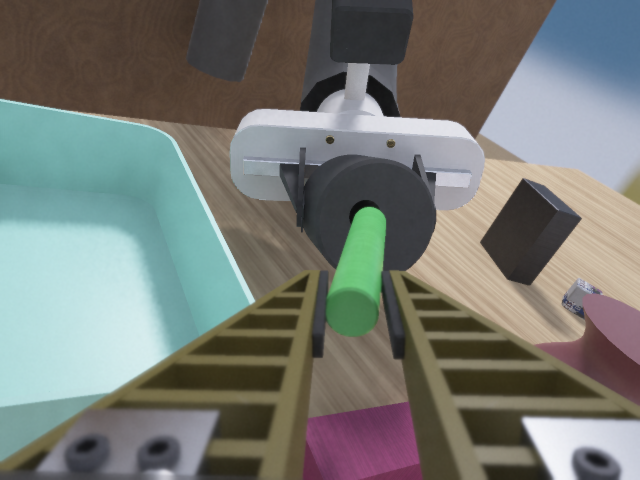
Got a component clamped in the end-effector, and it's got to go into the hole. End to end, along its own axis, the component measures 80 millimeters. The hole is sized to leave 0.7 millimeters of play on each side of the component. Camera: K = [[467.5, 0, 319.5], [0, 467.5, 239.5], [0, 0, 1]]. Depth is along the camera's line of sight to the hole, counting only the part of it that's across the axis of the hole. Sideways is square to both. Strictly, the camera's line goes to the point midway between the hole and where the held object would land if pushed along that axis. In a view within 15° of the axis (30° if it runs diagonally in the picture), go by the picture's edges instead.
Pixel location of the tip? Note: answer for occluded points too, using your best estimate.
(369, 222)
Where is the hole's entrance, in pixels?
(365, 216)
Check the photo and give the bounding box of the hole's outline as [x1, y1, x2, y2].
[349, 199, 381, 232]
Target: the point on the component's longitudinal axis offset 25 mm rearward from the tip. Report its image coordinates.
(365, 241)
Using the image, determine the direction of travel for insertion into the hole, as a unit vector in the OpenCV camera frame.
[-0.19, -0.21, 0.96]
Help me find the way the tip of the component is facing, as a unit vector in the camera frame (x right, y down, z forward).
[0.15, -0.30, 0.94]
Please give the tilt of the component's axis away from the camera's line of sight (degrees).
16
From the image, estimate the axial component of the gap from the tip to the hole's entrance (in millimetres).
17.5
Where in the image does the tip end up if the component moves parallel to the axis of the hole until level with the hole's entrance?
(357, 215)
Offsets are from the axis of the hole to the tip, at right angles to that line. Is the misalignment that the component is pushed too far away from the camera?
No
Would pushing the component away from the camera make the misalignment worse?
No
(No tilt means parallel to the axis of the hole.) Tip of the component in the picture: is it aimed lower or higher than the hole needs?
higher
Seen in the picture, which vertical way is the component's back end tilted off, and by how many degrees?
Down, 15°
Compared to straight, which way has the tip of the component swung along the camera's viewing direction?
Away from the camera
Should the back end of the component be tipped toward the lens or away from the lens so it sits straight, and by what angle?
Away from the lens, 15°
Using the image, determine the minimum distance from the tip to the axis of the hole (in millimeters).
3.4
